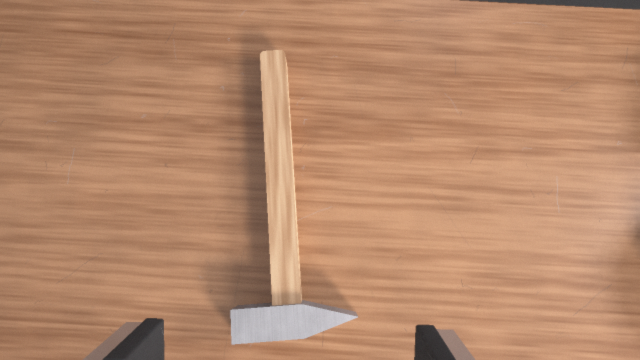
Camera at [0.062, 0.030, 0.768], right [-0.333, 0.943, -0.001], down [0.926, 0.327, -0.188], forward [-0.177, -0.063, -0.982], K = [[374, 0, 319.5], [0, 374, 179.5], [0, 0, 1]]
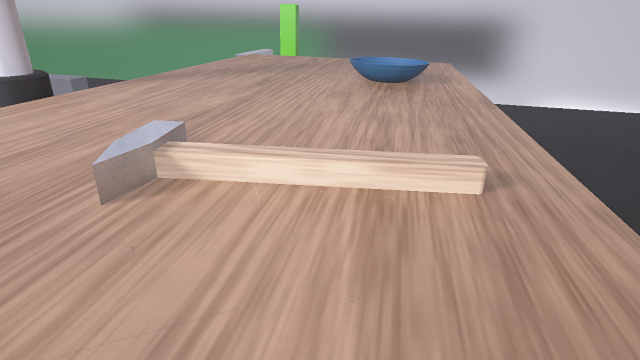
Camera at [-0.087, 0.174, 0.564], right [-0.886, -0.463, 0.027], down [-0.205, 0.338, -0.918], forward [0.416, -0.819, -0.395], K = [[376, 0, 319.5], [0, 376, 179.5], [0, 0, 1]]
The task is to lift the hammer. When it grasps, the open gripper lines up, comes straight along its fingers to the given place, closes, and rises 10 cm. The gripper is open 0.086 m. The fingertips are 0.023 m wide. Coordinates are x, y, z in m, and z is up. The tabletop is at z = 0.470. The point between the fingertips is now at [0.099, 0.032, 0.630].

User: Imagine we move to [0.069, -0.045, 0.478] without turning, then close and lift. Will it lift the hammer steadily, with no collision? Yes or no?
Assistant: No

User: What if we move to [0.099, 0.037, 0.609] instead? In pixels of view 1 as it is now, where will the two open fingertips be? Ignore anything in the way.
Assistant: [197, 344] and [412, 350]

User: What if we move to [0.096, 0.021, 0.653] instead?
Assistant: [102, 351] and [400, 358]

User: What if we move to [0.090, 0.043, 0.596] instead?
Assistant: [229, 320] and [425, 325]

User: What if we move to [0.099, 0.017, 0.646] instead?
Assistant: [99, 352] and [381, 359]
